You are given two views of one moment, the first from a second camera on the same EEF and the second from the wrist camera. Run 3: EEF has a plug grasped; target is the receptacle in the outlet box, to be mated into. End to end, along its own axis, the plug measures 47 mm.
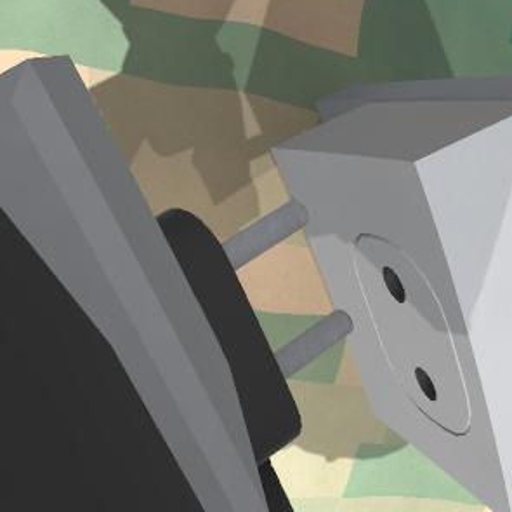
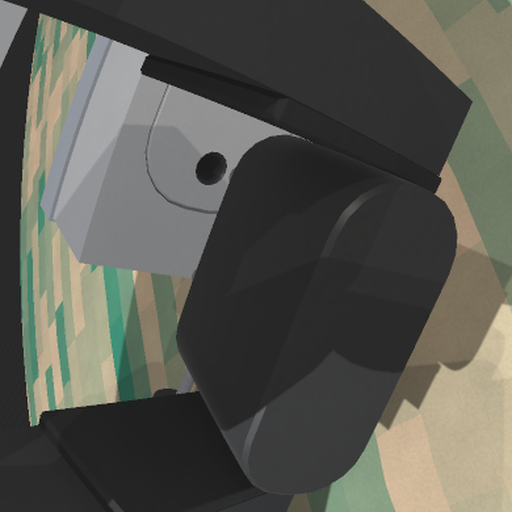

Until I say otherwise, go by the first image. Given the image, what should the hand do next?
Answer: Swing the plug's tail end 6° up in the image and 10° farther from the camera, pivoting on its leading end. Shift the plug 16.0 mm down in the image and 7.1 mm farther from the camera. Then guide it straight in.
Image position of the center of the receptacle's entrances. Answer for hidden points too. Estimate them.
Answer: (410, 335)
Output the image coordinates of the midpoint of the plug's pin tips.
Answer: (324, 266)
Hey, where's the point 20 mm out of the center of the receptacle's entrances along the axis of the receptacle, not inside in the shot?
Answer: (307, 392)
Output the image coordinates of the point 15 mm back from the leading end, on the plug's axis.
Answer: (248, 317)
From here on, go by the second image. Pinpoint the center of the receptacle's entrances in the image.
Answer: (230, 121)
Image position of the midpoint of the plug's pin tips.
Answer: (220, 227)
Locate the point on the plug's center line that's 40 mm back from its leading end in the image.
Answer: (322, 328)
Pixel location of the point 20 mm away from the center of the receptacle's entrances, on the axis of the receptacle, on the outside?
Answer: (288, 149)
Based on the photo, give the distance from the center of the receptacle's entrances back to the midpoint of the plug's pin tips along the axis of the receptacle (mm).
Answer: 10.0 mm
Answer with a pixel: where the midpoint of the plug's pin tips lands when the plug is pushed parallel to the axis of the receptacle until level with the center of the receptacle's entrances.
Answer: (196, 208)
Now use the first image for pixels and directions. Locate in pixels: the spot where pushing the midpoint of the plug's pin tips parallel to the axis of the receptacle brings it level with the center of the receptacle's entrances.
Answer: (377, 239)
